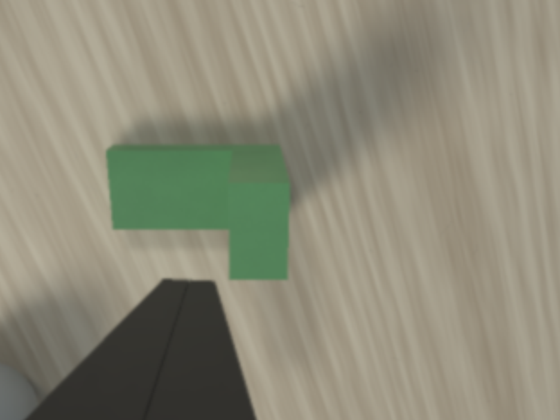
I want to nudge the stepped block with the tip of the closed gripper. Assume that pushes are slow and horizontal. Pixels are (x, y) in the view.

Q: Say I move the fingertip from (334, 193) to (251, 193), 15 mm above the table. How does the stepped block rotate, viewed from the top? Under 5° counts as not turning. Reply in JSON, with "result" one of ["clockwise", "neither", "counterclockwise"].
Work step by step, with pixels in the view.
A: In the view, it goes mostly left.
The center of mass is at (226, 198). Projected to the push's height, it's at (227, 192).
The push's line passes through the center of mass.
Pushing left, through the center of mass, slides it with almost no turn.
Answer: {"result": "neither"}
